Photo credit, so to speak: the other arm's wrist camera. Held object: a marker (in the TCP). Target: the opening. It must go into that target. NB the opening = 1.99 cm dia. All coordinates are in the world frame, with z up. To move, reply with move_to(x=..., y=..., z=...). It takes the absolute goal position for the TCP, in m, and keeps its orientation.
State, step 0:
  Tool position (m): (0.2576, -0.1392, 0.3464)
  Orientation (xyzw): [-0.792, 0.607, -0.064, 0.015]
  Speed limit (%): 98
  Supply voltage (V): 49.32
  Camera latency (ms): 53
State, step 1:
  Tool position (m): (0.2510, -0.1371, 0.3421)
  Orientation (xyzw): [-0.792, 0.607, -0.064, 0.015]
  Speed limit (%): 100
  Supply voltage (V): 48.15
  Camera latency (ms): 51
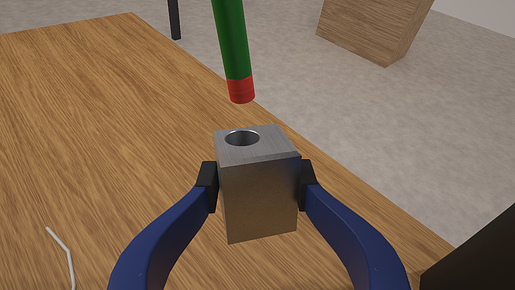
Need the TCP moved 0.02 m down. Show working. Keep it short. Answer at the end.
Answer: Now at (0.2510, -0.1371, 0.3421)
Move by (0.0000, 0.0000, -0.0200)
x: 0.2510 + 0.0000 = 0.2510
y: -0.1371 + 0.0000 = -0.1371
z: 0.3421 - 0.0200 = 0.3221
So: move_to(x=0.2510, y=-0.1371, z=0.3221)

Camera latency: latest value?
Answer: 51 ms
